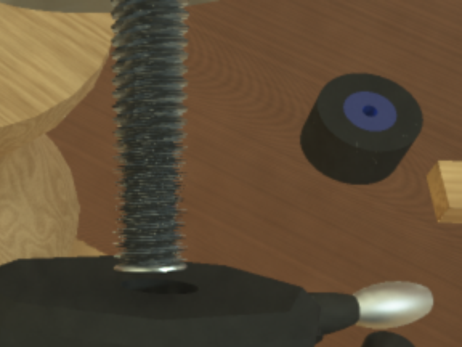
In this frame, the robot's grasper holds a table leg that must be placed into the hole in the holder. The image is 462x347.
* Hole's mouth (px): (159, 286)
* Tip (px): (149, 270)
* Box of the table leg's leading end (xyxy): [113, 267, 186, 273]
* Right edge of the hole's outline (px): (199, 288)
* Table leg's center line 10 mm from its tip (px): (149, 141)
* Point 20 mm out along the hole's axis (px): (182, 40)
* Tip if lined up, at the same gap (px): (161, 259)
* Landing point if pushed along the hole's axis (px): (147, 299)
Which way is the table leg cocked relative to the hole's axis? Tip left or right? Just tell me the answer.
Right
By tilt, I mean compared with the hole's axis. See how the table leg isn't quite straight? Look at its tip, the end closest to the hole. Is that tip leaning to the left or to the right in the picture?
Right
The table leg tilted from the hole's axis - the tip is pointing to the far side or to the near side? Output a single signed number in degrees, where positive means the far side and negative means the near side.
-5
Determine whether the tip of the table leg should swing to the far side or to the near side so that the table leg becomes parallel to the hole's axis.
Far side
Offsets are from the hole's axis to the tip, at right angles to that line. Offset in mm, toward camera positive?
6.0 mm
